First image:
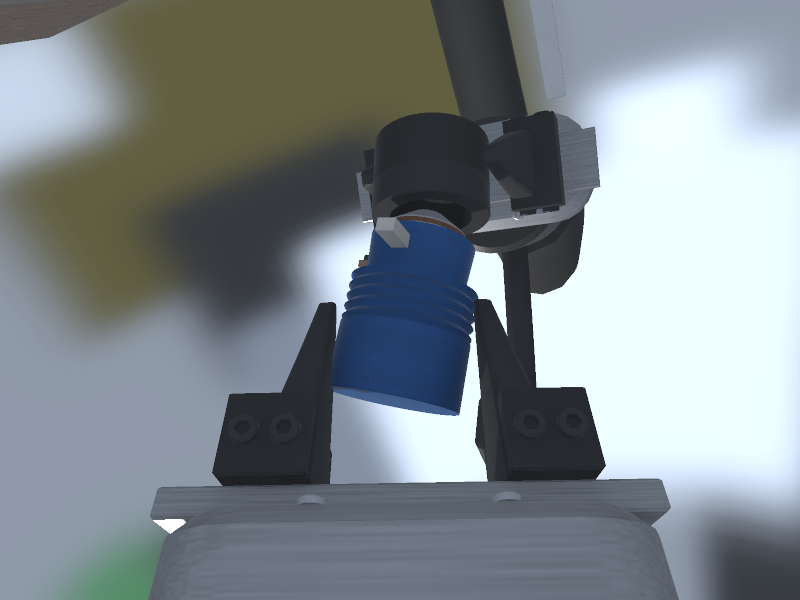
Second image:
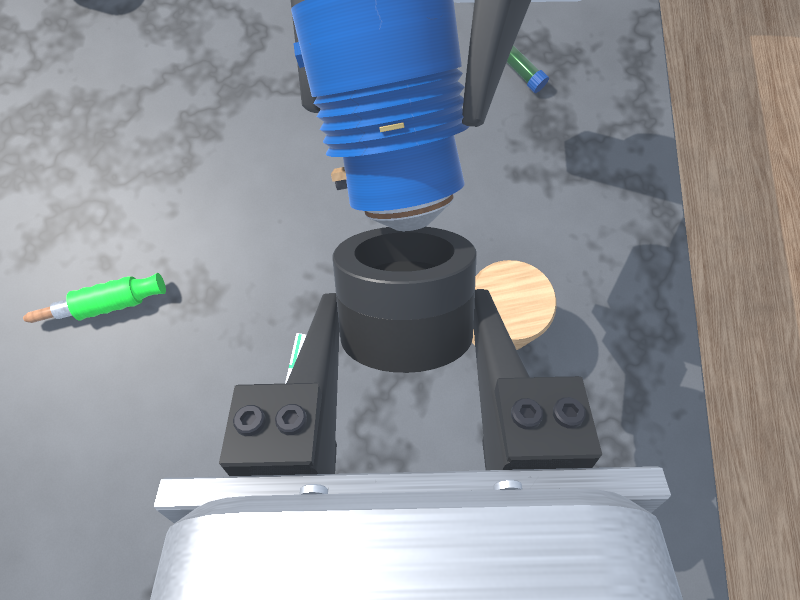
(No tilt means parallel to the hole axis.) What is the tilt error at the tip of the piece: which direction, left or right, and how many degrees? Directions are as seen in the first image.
Right, 10°
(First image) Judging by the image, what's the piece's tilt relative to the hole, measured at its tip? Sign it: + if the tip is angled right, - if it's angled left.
10°
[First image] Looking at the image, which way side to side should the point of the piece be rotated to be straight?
Left
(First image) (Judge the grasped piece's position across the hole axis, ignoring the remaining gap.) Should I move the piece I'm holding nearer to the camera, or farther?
I should move it farther.
